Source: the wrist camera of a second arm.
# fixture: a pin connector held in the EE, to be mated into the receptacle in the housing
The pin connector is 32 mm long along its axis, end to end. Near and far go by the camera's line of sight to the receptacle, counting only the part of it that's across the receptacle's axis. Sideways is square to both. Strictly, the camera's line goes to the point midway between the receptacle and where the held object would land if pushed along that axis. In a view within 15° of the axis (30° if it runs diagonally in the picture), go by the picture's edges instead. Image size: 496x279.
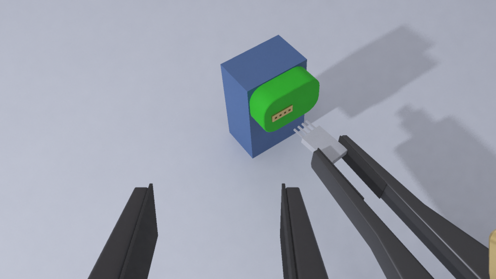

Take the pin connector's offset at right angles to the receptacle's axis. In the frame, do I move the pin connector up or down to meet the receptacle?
down
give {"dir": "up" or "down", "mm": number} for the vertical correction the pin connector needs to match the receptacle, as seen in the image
{"dir": "down", "mm": 3}
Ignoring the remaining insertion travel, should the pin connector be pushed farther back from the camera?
No.
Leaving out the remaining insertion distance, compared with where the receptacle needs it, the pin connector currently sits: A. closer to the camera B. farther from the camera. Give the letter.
B
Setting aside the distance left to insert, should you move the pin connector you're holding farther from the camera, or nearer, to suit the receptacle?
Nearer
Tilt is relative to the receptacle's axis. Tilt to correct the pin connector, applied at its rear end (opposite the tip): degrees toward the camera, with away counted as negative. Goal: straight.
8°
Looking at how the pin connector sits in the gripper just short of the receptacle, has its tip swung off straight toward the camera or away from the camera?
Its tip has swung 8° toward the camera.
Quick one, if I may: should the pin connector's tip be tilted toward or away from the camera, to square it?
Away
